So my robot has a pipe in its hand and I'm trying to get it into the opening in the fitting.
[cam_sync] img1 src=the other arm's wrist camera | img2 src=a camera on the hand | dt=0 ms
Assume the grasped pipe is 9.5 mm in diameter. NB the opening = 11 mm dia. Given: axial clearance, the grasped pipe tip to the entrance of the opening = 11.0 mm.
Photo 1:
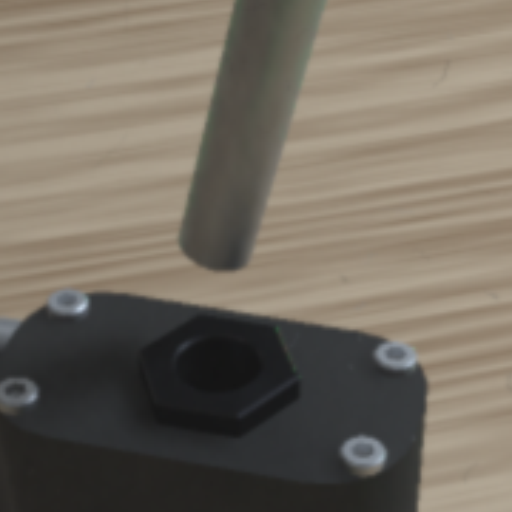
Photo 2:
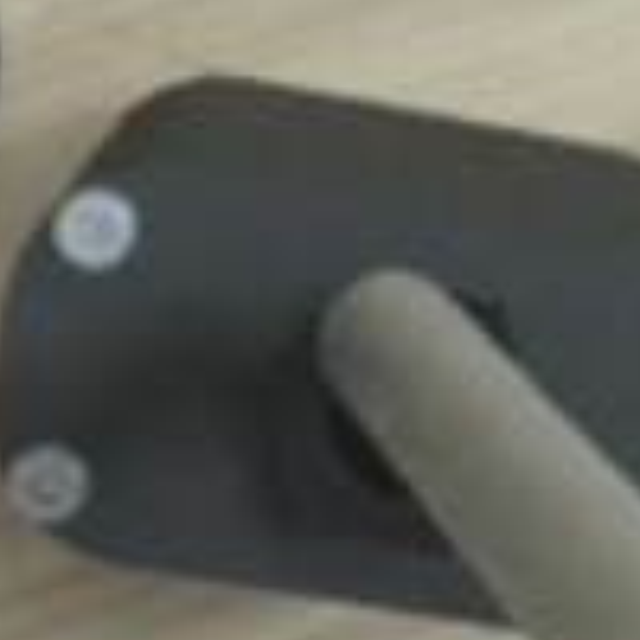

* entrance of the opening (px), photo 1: (217, 362)
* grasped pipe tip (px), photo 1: (215, 246)
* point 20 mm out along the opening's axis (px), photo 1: (210, 225)
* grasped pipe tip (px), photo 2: (388, 340)
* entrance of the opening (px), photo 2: (401, 426)
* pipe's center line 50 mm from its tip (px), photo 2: (620, 607)
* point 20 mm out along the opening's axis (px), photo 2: (395, 508)
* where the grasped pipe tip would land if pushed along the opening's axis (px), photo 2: (392, 303)
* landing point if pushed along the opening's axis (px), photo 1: (219, 318)
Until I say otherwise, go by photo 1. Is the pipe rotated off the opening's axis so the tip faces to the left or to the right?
left
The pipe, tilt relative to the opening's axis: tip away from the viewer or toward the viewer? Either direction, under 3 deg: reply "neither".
away
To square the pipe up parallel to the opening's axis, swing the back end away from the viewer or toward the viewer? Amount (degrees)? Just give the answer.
away, 5 deg
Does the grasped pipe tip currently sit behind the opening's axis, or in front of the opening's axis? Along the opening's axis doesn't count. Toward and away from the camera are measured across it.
behind
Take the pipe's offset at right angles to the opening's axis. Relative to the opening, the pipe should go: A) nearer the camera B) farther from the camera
A
